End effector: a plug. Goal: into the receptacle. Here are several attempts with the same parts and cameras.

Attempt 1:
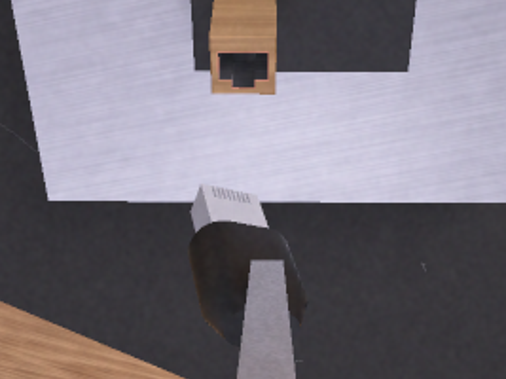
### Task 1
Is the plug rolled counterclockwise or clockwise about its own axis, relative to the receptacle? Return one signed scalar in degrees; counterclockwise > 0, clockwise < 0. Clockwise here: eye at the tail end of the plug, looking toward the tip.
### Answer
-21
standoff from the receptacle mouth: 59.1 mm

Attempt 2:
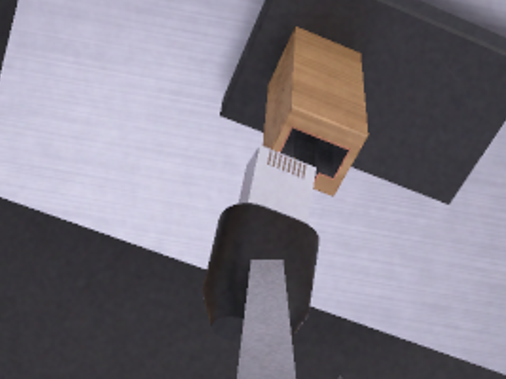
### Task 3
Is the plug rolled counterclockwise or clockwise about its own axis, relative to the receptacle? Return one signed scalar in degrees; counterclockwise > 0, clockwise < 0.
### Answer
-2
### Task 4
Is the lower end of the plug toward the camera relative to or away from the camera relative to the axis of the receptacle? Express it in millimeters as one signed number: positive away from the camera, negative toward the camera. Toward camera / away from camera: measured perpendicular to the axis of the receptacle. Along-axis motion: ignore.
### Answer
-2.7
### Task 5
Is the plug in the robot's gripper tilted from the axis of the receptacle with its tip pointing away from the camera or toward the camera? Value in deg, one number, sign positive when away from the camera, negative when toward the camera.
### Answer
-18
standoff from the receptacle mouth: 9.2 mm

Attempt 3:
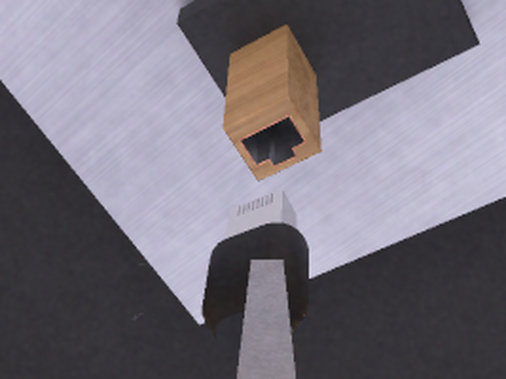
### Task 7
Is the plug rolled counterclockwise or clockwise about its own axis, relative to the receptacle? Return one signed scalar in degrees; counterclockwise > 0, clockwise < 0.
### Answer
-4
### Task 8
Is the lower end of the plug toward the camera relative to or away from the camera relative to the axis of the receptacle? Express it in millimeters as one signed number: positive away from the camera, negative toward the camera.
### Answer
1.2
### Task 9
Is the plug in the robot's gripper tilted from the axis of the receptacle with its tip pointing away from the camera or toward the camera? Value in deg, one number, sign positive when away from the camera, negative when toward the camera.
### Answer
3
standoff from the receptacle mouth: 25.6 mm

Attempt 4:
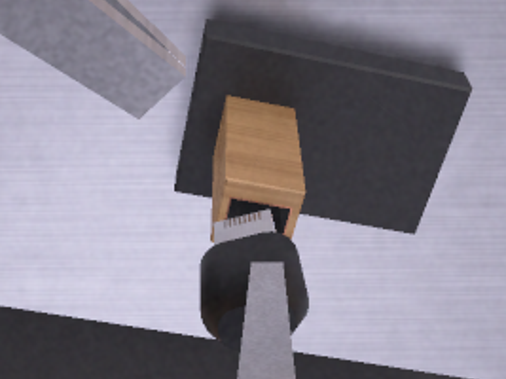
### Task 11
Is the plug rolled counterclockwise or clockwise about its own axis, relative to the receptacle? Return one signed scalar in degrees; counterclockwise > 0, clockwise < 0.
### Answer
26
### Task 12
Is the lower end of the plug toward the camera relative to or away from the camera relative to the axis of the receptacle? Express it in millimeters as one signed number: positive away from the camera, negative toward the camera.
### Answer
0.5
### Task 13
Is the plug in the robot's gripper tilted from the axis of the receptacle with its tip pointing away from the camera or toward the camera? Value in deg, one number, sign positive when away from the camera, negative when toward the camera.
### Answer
8
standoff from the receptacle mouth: 3.4 mm

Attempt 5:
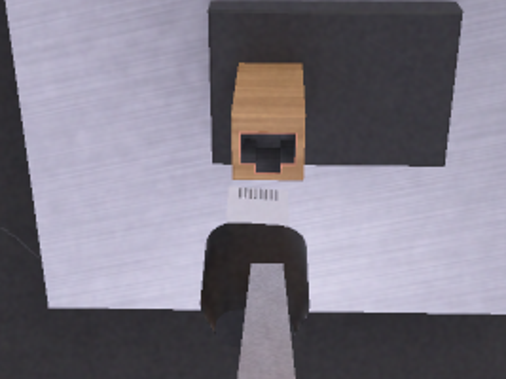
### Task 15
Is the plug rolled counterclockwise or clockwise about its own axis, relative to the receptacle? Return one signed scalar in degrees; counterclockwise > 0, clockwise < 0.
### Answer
-4
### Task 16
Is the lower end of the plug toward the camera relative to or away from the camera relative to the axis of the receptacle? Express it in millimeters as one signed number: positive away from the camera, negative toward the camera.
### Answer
0.1
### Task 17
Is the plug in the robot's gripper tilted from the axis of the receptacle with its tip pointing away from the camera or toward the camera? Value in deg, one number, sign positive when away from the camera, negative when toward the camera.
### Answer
-9
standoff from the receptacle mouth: 27.0 mm

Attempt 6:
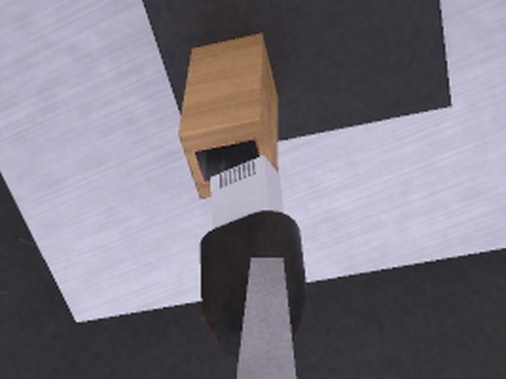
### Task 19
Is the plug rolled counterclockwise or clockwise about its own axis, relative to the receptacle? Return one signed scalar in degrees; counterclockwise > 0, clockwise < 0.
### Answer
15
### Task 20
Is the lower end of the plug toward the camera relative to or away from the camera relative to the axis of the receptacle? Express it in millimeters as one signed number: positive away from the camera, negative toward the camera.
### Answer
-0.9
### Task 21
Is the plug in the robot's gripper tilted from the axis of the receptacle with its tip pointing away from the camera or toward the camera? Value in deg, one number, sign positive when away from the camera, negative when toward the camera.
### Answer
-14
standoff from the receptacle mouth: 6.4 mm

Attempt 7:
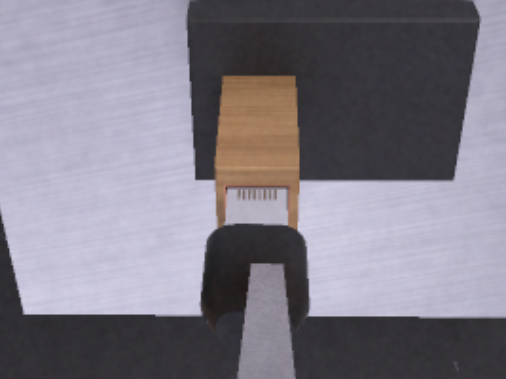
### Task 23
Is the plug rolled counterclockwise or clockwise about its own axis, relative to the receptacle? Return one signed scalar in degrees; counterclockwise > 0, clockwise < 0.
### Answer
0
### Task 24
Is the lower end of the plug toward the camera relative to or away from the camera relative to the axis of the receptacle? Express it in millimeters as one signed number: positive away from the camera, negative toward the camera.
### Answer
0.0
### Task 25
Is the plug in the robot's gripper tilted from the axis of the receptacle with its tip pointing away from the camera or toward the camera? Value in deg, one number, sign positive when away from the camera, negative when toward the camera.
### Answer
0
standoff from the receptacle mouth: 0.1 mm

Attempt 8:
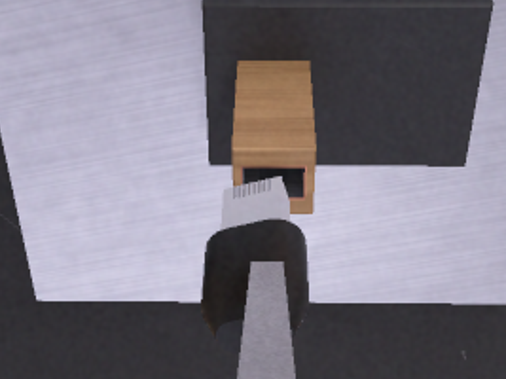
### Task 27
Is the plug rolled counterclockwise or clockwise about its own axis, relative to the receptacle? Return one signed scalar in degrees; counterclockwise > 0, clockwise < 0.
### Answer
16
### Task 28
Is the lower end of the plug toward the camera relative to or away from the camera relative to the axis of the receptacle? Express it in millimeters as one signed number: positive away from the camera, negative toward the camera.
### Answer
0.1
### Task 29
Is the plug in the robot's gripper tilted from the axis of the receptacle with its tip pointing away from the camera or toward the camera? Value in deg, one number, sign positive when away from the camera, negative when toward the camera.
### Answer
-4
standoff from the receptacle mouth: 4.2 mm
